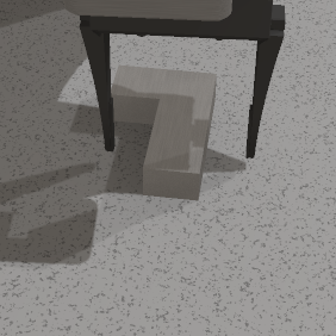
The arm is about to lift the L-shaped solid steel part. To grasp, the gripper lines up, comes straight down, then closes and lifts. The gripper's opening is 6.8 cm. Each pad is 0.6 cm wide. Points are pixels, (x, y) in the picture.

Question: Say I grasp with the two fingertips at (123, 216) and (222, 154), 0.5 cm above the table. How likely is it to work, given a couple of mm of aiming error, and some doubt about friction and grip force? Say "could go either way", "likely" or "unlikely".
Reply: unlikely
